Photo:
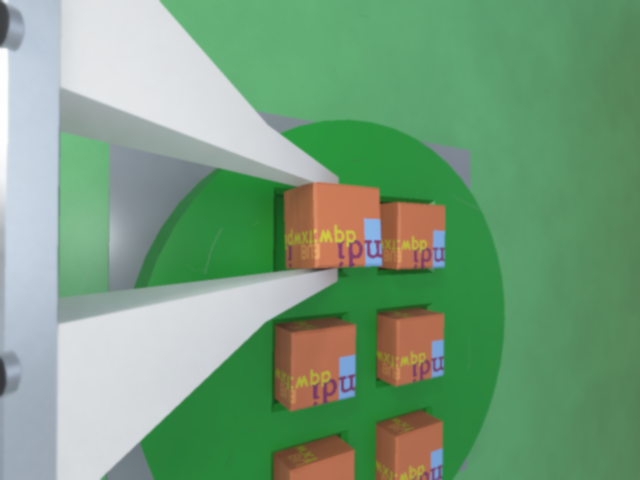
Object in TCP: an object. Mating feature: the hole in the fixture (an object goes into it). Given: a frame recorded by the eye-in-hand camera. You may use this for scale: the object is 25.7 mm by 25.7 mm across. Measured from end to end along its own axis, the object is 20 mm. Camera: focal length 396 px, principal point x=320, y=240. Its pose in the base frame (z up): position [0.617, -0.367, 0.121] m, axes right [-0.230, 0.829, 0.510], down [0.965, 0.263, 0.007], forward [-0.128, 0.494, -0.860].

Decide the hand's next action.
Swing the object's rear end 4° toward the bottom of the picture, pivoting on its leading end. Shift the object 1.3 mm toward the bottom of the picture. Then guide it straight in.
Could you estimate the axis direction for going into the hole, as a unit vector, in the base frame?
[0.00, 0.00, -1.00]
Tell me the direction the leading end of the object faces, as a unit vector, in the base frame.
[0.08, -0.01, -1.00]
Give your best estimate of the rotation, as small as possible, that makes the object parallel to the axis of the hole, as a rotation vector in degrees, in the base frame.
[0, 5, 0]
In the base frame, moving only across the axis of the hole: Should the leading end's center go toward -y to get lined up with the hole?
no
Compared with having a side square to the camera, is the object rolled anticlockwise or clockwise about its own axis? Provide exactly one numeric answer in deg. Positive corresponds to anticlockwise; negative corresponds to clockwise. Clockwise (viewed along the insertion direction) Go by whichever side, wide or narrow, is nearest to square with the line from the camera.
-9
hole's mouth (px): x=314, y=234
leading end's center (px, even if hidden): x=316, y=231
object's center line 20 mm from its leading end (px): x=350, y=225
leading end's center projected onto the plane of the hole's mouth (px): x=312, y=231
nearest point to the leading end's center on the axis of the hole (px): x=317, y=234
